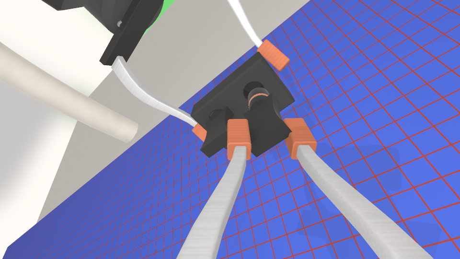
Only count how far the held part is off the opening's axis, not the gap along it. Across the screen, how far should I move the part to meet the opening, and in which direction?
2 mm to the left

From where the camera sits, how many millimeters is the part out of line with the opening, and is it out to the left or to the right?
2 mm, to the right

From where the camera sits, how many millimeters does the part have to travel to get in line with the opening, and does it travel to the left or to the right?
2 mm, to the left
